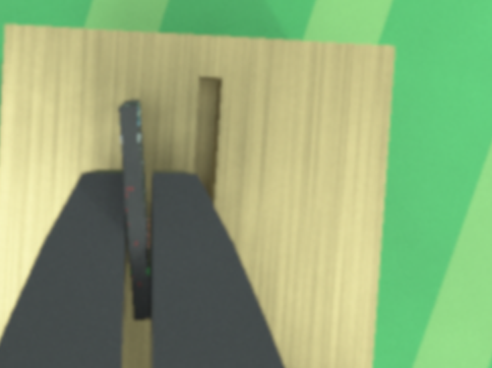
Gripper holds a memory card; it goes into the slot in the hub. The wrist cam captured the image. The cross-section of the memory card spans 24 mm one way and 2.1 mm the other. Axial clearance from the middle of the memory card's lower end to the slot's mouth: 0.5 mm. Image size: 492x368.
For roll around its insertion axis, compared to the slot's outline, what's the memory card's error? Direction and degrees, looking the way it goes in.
Counterclockwise 7.2°
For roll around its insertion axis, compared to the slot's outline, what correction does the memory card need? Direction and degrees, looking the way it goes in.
Clockwise 7.2°
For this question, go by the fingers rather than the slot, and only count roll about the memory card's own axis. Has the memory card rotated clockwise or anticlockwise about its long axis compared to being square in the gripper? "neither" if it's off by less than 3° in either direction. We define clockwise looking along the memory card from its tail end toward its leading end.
anticlockwise
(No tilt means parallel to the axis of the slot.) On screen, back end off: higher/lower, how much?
Lower, 1.7°
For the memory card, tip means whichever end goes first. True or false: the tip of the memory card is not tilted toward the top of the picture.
False
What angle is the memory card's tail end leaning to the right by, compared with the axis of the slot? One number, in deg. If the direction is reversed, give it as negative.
1.1
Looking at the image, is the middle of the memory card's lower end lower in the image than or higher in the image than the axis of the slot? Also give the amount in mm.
lower, 3 mm
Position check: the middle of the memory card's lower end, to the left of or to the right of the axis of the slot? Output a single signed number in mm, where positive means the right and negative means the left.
-10
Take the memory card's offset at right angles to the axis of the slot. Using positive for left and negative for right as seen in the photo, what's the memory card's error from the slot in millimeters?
+10 mm
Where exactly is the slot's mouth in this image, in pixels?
x=205, y=162
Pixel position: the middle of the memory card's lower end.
x=138, y=180
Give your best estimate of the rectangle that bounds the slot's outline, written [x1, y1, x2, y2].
[188, 76, 222, 247]
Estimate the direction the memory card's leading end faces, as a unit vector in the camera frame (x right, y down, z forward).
[0.00, -0.08, 1.00]
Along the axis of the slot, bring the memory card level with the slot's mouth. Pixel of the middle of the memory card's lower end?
x=138, y=180
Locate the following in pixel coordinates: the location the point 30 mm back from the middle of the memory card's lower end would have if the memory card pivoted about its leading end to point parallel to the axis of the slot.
x=130, y=204
